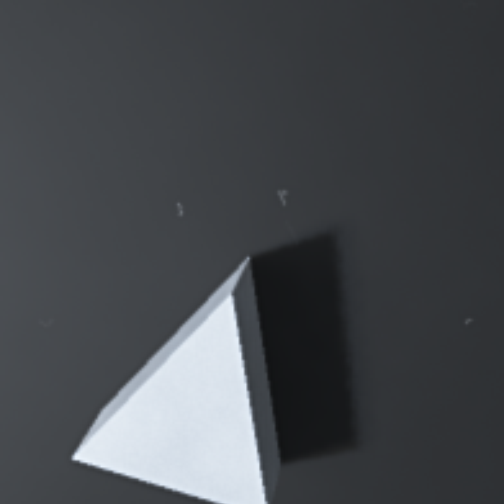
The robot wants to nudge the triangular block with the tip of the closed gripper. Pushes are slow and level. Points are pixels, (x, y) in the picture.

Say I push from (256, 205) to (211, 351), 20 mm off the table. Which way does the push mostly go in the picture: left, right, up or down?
down

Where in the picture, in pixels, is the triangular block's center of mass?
(200, 403)

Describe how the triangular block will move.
It slides along with almost no turn.
